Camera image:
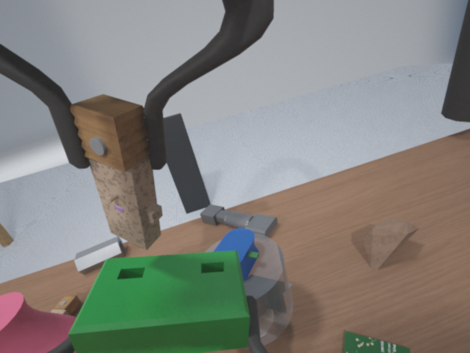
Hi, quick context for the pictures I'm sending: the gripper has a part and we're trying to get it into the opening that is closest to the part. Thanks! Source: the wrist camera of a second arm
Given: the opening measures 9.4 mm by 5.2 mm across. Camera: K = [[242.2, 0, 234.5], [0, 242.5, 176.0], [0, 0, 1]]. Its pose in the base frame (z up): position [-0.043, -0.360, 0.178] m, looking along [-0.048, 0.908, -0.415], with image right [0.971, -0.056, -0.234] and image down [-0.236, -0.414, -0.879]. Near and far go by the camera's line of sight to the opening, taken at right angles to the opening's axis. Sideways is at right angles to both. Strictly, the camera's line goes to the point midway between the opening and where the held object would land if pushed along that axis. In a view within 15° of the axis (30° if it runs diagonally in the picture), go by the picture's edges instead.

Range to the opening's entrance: 11.0 cm
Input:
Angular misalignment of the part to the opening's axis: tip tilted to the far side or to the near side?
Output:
Far side
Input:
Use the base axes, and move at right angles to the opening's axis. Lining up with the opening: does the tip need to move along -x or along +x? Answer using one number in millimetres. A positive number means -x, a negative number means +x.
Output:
3.1
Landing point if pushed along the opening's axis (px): (142, 265)
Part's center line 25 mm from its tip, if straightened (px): (128, 186)
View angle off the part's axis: 39°
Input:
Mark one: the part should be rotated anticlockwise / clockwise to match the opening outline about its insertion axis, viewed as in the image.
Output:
anticlockwise
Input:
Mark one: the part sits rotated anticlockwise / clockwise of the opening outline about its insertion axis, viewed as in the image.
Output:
clockwise
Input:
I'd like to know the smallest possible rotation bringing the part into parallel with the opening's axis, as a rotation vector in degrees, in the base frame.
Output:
[-12, -4, 3]
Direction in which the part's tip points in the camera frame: [-0.10, 0.80, 0.60]
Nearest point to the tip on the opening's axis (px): (126, 250)
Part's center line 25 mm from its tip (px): (127, 195)
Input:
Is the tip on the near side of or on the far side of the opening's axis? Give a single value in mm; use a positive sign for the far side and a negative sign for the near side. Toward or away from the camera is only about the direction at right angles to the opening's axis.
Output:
2.1
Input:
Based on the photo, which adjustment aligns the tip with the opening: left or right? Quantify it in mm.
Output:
4.4 mm left
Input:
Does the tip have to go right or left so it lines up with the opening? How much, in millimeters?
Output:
4.4 mm left
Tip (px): (138, 244)
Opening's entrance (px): (131, 273)
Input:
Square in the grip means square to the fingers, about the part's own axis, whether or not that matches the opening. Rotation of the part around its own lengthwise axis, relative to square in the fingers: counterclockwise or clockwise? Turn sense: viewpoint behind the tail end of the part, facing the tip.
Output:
Clockwise
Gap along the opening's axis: 11.1 mm
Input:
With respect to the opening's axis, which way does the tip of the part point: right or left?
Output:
Right
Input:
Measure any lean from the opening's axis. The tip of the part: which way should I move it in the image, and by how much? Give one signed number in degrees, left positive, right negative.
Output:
2°
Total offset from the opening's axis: 4.9 mm
